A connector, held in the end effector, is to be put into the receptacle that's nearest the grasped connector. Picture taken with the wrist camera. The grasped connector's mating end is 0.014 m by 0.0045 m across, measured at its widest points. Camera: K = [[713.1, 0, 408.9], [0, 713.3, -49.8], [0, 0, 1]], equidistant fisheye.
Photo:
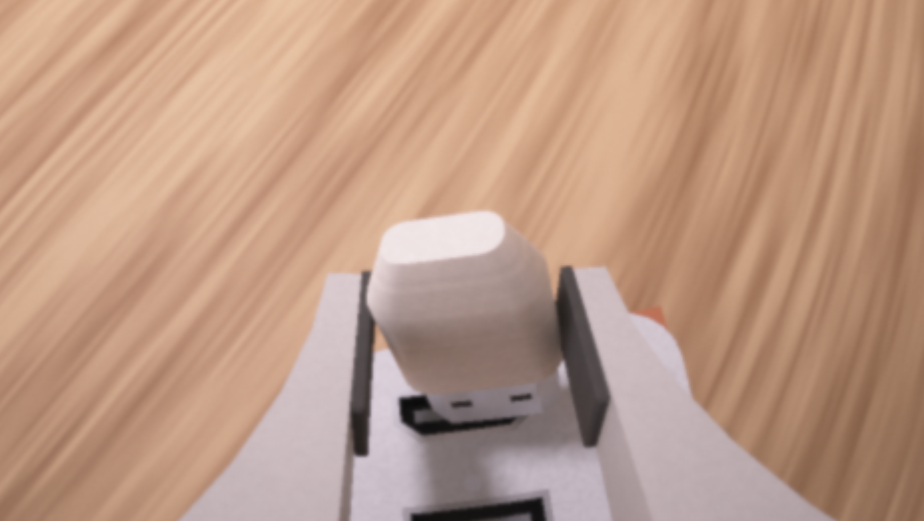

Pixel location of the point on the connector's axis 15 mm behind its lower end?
(472,328)
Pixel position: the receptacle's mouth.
(463,410)
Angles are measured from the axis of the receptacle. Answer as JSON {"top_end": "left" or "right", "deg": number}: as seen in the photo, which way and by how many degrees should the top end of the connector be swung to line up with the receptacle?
{"top_end": "right", "deg": 10}
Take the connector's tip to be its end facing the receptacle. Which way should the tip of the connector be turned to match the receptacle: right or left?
Left
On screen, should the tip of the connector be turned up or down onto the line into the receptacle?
up
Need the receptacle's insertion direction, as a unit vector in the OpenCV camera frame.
[0.08, 0.70, 0.71]
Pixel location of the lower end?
(497,402)
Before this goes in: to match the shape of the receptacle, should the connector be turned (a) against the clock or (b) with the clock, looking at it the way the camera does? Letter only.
a
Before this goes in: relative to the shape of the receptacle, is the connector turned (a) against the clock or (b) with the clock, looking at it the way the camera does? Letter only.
b
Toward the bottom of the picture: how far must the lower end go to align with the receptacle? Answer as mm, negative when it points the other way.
+0.4
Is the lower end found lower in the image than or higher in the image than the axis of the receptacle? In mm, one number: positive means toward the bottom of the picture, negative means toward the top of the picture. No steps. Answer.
-0.4
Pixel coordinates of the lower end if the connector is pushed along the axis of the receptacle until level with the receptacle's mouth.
(496,405)
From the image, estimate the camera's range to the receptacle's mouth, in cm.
8.6 cm
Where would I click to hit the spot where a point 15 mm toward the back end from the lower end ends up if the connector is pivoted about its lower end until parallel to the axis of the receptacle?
(502,380)
